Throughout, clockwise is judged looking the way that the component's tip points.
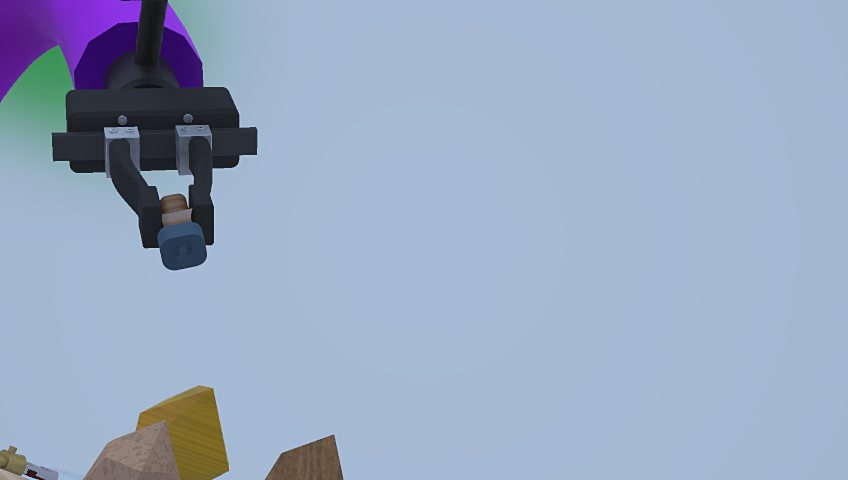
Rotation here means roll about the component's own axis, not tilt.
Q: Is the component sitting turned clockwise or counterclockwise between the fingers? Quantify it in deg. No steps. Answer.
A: Clockwise, 10 deg
